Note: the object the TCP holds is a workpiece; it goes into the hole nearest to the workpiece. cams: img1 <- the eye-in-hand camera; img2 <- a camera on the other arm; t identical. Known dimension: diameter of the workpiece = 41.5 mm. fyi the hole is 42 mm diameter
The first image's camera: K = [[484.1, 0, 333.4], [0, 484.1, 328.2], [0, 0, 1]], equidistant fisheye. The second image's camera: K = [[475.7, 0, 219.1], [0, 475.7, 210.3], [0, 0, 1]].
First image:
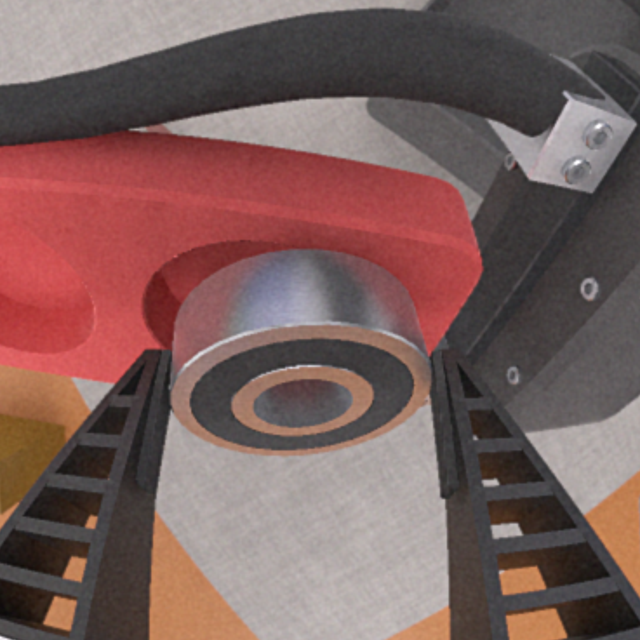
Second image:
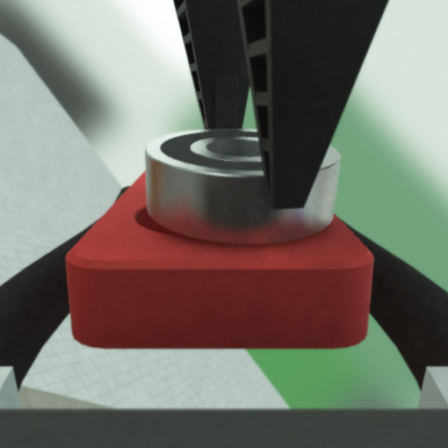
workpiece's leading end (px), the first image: (296, 338)
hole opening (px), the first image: (257, 328)
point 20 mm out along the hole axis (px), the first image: (246, 429)
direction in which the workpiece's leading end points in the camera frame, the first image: [-0.13, -0.79, 0.60]
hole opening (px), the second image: (223, 212)
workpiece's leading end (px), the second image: (239, 204)
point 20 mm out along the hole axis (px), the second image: (224, 128)
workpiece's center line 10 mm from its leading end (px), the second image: (241, 161)
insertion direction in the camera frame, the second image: [0.00, 0.97, 0.24]
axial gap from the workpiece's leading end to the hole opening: 3.6 mm
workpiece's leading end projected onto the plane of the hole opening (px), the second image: (239, 220)
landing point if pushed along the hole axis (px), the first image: (297, 321)
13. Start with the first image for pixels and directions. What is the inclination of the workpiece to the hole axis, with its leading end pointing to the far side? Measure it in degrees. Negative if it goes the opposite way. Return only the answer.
1
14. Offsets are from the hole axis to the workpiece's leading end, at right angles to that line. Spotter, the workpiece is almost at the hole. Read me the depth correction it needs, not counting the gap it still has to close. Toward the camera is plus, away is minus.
-3.0 mm
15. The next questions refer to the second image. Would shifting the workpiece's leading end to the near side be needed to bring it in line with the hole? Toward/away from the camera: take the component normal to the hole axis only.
no
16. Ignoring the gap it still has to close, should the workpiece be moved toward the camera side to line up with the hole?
No
